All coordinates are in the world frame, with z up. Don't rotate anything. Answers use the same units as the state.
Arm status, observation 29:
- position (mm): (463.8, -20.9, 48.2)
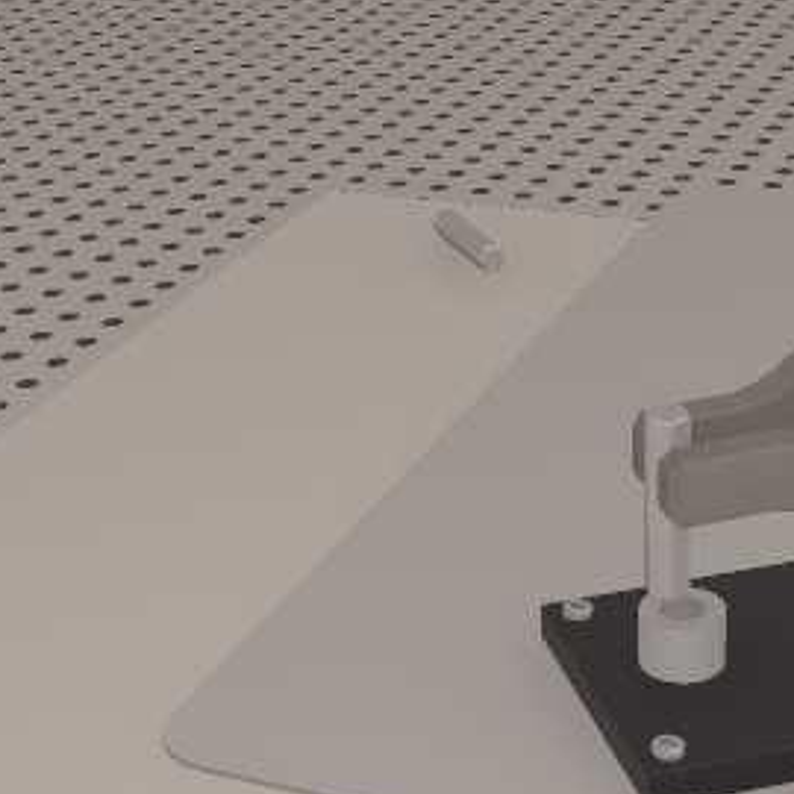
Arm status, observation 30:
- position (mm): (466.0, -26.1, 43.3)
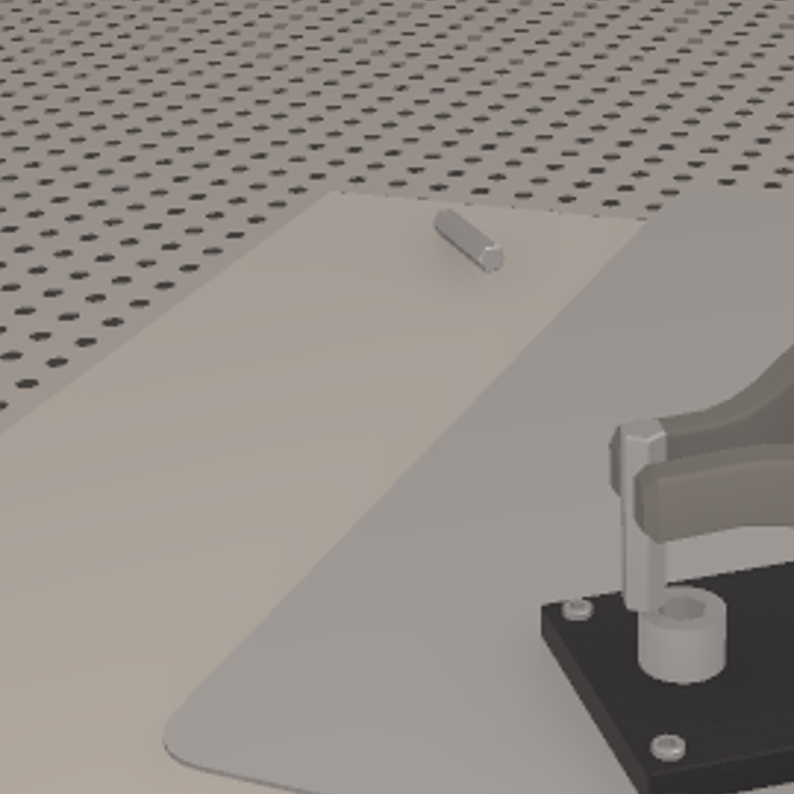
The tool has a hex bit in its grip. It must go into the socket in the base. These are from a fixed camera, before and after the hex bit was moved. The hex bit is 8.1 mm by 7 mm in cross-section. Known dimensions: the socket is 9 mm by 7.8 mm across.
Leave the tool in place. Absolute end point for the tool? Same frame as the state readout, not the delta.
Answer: (466.0, -26.1, 43.3)
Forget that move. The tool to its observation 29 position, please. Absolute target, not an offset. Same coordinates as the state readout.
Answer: (463.8, -20.9, 48.2)
